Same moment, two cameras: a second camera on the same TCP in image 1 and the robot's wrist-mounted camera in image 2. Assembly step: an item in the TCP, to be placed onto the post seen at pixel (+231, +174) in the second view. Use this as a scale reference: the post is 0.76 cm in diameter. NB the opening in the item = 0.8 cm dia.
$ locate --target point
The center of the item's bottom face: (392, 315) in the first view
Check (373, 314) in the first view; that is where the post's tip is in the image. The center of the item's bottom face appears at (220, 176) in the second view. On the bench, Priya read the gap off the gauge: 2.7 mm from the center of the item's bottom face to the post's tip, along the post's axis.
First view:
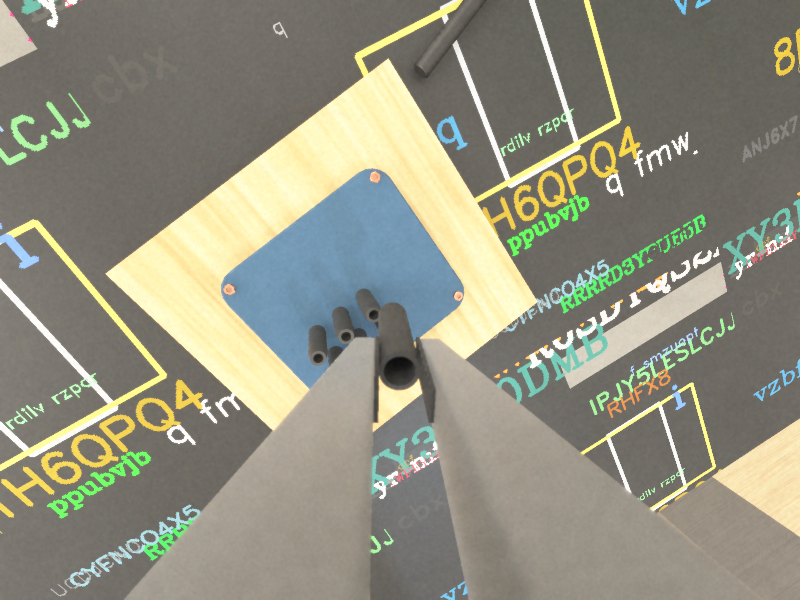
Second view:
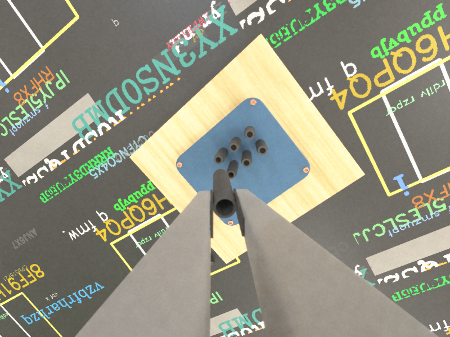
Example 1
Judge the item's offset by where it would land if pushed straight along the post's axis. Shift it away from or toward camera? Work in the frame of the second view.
Toward
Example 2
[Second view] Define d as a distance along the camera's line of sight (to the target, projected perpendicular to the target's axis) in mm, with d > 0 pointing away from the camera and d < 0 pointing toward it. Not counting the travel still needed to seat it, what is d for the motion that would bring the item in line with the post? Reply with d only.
-2.7
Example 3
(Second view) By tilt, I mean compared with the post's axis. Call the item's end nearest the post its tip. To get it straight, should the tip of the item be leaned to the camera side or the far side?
Lean it 3.6° to the camera side.
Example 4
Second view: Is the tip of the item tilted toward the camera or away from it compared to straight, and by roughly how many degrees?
Away from the camera, 3.6°
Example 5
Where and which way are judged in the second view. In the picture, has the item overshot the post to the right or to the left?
It has overshot to the left.
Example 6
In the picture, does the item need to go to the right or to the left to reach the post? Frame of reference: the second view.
It needs to go to the right.
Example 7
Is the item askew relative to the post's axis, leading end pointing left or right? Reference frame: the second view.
Left
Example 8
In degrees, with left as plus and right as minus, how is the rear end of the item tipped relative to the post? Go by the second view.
-8.7°
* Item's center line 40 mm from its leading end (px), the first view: (397, 357)
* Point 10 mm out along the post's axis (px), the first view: (378, 322)
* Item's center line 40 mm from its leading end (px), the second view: (223, 199)
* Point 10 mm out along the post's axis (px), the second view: (229, 179)
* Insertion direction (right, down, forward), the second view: [0.11, -0.25, 0.96]
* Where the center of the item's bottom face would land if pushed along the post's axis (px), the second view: (221, 175)
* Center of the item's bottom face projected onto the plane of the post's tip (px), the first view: (391, 313)
